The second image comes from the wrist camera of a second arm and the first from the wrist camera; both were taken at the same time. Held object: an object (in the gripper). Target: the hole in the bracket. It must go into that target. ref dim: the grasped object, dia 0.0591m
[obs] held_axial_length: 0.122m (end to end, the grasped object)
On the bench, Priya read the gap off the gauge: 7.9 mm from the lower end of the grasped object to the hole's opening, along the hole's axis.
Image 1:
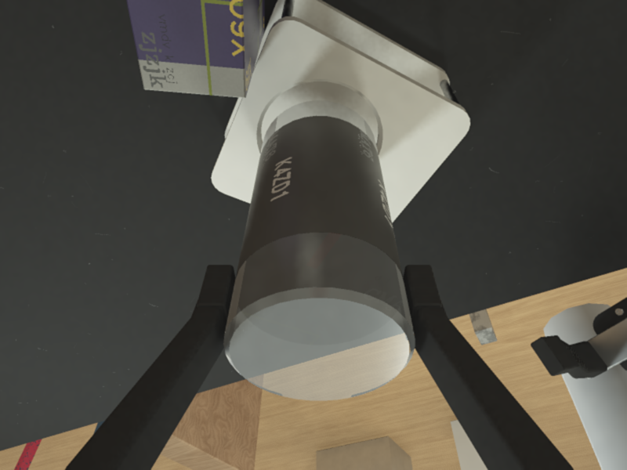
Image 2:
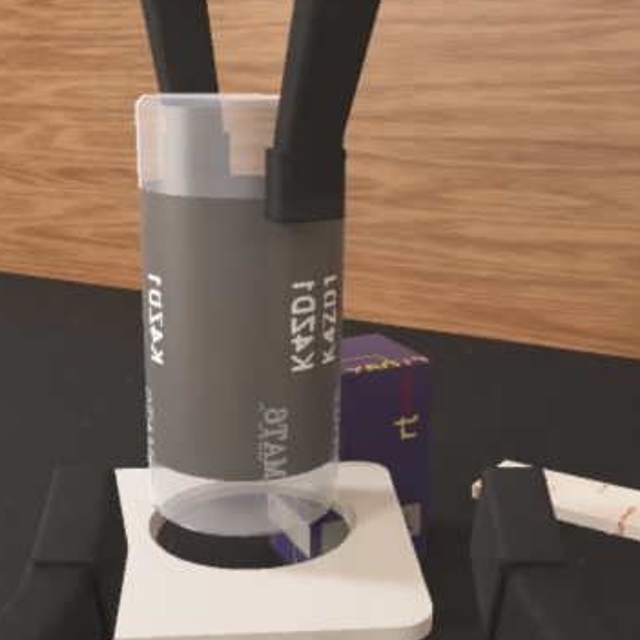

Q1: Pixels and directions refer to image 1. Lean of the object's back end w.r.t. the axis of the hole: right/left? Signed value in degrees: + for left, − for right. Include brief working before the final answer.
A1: Leading end at (319, 153)
50 mm back along its center line: (319, 212)
If it were straight, that would be at (319, 215)
The difference has a component of 0.0 px left
At about 2.3 px/mm, that's 0.0 / 2.3 = 0.0 mm
Its back end leans asin(0.0 / 50) = 0° that way
Answer: 0
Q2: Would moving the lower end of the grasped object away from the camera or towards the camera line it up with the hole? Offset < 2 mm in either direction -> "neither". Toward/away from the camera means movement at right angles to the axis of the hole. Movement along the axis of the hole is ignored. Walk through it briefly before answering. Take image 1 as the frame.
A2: Image 1: leading end at (319, 153), hole at (319, 140)
Image 2: leading end at (244, 498), hole at (253, 519)
Let g be the gap along the axis, d the offset away from image 1's camera, and s the offset to the right in image 1
s ≈ -0.3 mm
In image 1 it looks 6.3 mm out along the axis: 0.51 g + 0.86 d = 6.3
In image 2 it looks 6.7 mm out along the axis: 0.9 g - 0.19 d - 0.39 s = 6.7
Solving: g = 7.9 mm, d = 2.7 mm
Answer: Towards
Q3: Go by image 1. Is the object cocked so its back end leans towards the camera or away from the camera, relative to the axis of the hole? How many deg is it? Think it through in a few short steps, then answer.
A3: Leading end at (319, 153)
50 mm back along its center line: (319, 212)
If it were straight, that would be at (319, 215)
The difference has a component of 2.9 px towards the camera
At about 1.76 px/mm, that's 2.9 / 1.76 = 1.6 mm
Its back end leans asin(1.6 / 50) = 2° that way, so its leading end points away from the camera
Answer: 2° towards
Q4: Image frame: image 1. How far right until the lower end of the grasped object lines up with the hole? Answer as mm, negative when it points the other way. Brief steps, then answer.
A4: Leading end at (319, 153), hole at (319, 140)
Gap along the axis ≈ 7.9 mm
Pushed straight in, it lands at (319, 145)
Its miss has a component of 0.5 px left
Scale that way ≈ 1.88 px/mm
Offset = 0.5 / 1.88 = 0.3 mm
Answer: 0.3
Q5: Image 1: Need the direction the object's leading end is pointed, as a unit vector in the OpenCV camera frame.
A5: [0.00, -0.66, 0.75]
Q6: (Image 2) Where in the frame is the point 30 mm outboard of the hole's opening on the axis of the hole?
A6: (250, 431)
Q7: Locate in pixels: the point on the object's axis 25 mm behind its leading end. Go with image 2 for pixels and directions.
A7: (244, 423)
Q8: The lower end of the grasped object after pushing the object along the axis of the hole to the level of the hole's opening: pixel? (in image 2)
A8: (245, 520)
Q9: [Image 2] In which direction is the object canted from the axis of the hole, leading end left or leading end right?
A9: Left
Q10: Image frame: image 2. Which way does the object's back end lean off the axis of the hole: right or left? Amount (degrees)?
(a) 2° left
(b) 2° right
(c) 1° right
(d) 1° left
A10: b
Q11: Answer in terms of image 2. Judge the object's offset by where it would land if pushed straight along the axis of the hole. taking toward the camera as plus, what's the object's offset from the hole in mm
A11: +0.9 mm
